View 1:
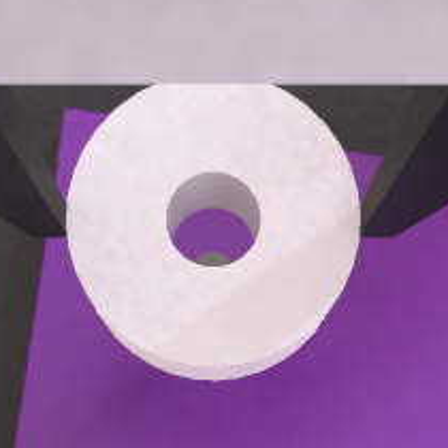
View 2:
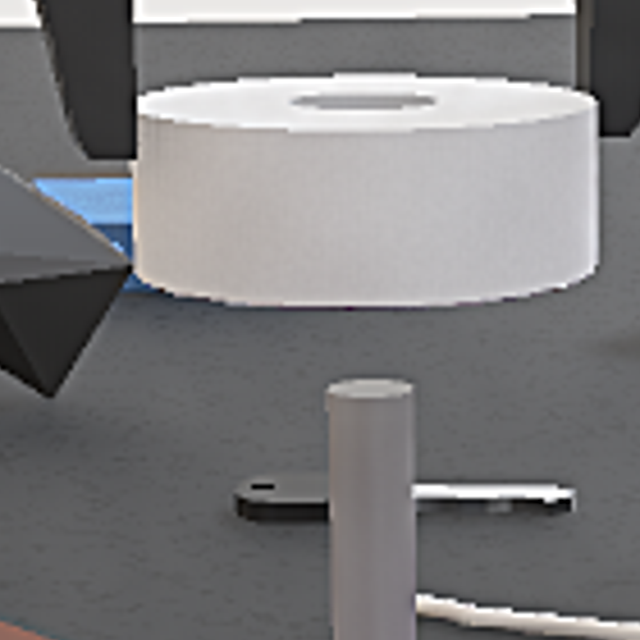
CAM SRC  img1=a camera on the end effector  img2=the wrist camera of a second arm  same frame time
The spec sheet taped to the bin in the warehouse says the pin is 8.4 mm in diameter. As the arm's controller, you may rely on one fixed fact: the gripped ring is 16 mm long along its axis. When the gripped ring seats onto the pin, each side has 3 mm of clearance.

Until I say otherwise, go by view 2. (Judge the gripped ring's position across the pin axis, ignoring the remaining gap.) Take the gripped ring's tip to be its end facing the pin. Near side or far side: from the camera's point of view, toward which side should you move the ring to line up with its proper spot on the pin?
Near side
